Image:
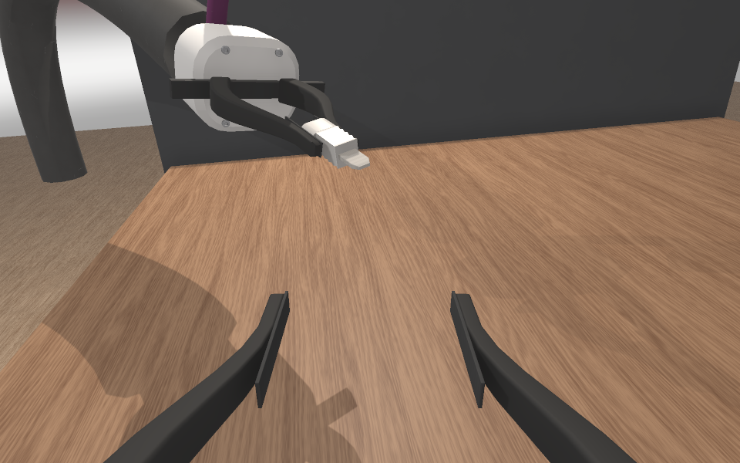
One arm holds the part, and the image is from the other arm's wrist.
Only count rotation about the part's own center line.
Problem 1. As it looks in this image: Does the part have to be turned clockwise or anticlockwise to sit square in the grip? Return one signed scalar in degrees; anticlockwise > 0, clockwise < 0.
-16
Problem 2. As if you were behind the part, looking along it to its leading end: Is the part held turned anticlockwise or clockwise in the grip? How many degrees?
Clockwise, 16°
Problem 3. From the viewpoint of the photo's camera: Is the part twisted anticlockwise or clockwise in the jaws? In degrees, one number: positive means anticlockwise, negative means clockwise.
16
